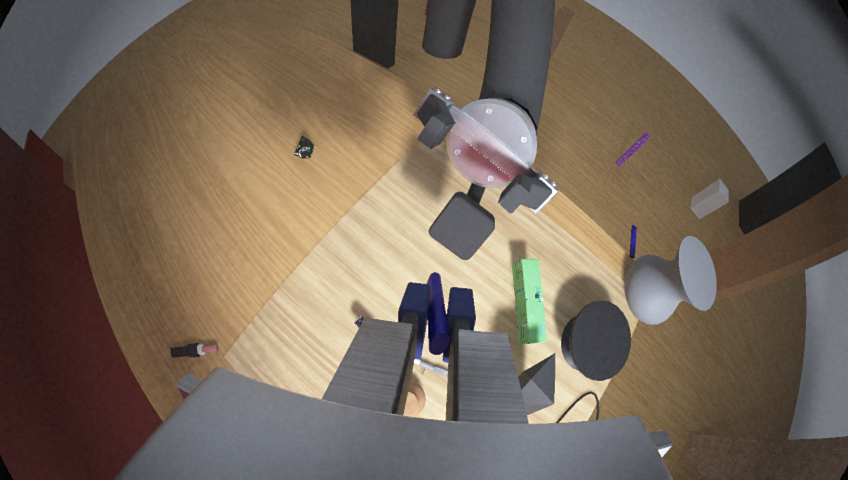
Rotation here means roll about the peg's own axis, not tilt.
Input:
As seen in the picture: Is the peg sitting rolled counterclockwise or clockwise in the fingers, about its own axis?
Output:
Clockwise

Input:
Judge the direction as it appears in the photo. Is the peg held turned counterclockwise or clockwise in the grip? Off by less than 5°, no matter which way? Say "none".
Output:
Clockwise

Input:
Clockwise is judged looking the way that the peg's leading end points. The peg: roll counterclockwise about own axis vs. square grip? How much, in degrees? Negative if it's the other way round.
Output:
-15.2

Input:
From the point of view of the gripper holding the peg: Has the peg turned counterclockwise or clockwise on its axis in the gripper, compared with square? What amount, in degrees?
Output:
Clockwise, 15.2°
